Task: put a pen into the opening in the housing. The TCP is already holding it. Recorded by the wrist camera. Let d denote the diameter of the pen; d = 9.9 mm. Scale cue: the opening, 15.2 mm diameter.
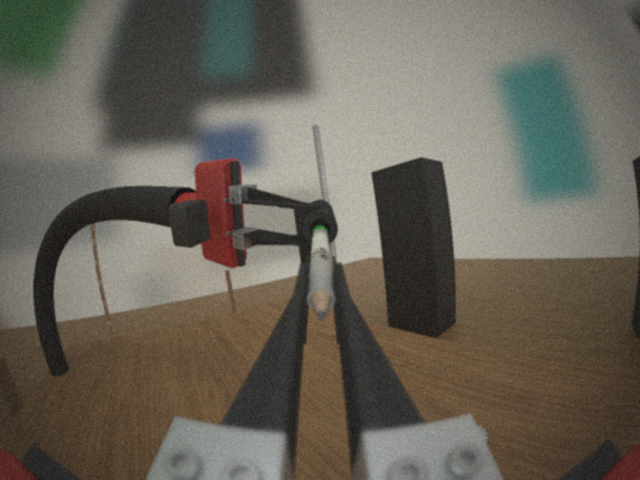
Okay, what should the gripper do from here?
It's lined up and straight, so slide it straight in.
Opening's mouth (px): (320,229)
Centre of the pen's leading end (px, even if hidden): (320,232)
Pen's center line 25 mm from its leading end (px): (320,241)
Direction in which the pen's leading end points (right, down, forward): [0.00, -0.28, 0.96]
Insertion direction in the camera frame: [0.00, -0.28, 0.96]
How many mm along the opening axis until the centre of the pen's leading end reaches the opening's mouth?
Hard to tell when looking along the axis: probably 0 to 13 mm. A side view would settle it.
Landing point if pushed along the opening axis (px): (320,229)
